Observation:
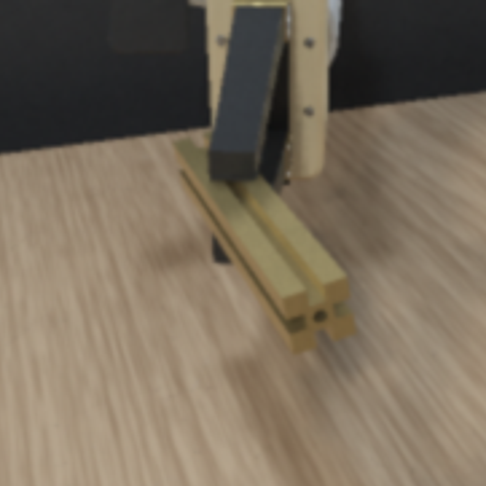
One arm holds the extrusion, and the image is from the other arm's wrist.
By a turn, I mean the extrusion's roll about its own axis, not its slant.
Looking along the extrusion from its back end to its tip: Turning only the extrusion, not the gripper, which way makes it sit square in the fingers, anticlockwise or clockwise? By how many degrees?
8 deg anticlockwise
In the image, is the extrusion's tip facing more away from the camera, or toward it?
Toward
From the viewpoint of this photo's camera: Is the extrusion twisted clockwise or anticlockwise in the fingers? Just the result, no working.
Anticlockwise
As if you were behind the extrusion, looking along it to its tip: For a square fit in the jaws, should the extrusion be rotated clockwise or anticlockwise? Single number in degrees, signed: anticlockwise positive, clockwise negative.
8
